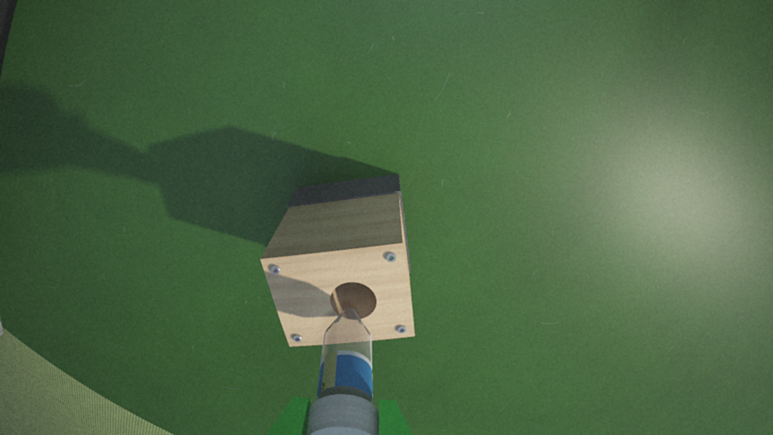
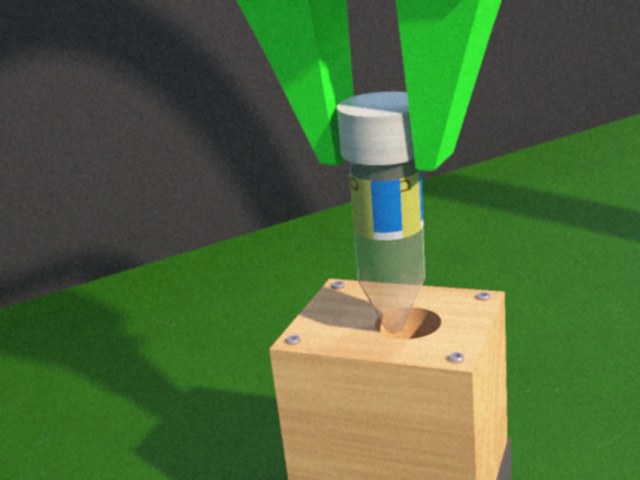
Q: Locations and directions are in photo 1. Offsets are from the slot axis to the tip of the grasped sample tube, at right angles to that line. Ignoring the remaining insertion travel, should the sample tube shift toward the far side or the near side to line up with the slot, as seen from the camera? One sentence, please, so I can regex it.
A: It should shift toward the near side.
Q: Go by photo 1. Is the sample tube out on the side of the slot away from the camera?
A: Yes
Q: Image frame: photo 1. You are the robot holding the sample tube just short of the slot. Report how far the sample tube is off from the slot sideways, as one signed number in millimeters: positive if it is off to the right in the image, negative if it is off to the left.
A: -1.3 mm
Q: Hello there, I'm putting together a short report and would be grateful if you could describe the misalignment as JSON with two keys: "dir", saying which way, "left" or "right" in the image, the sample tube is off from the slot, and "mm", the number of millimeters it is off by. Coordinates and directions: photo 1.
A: {"dir": "left", "mm": 1.3}
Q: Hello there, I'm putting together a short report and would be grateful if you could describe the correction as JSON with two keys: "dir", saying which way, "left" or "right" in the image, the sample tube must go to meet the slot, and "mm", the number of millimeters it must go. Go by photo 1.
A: {"dir": "right", "mm": 1.3}
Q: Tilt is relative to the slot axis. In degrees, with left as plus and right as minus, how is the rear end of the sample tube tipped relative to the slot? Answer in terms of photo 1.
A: -2°
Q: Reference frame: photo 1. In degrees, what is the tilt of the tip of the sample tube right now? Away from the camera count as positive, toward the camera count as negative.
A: -2°
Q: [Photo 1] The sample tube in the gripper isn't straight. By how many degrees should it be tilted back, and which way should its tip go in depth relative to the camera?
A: 2°, tip away from the camera
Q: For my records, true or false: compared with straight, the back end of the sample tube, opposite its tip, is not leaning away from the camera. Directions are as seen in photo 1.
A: False
